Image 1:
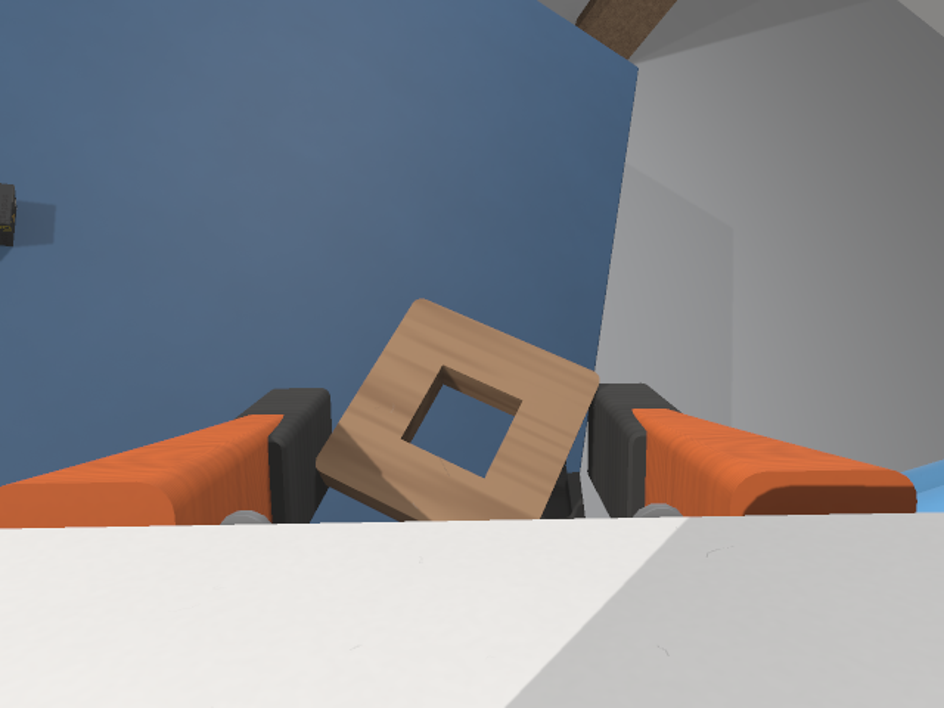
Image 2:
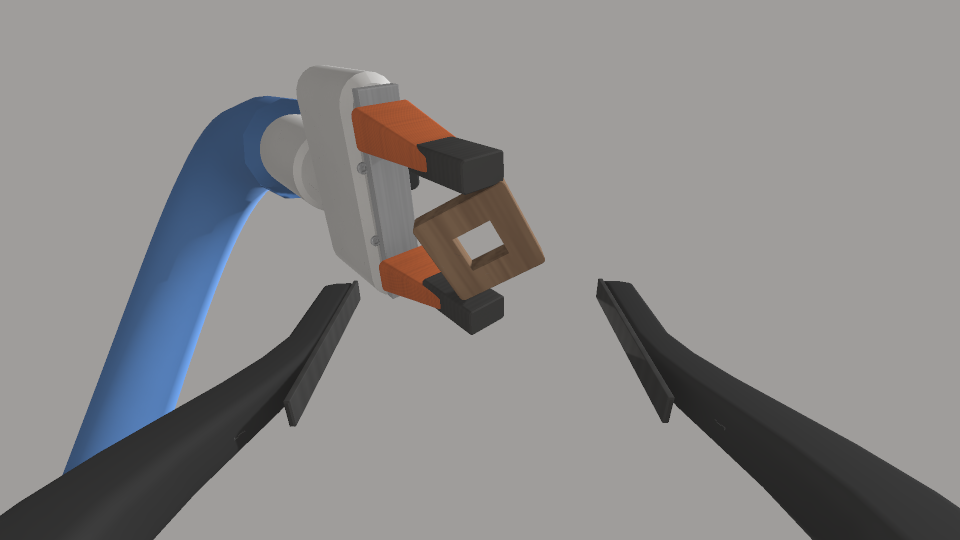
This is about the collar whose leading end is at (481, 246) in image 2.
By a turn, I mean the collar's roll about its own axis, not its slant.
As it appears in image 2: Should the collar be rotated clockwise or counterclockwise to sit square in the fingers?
Clockwise
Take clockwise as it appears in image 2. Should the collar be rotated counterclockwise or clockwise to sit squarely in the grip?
Clockwise
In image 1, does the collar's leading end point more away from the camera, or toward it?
Away
